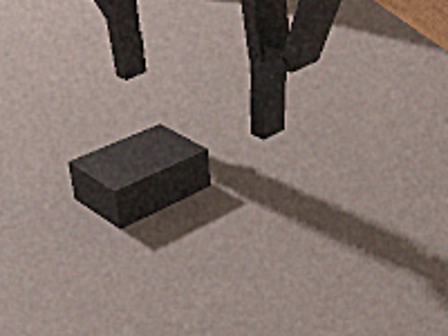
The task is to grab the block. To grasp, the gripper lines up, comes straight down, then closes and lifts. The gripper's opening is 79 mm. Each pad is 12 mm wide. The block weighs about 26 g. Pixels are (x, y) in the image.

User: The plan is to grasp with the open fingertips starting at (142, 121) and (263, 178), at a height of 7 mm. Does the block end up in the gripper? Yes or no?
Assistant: No
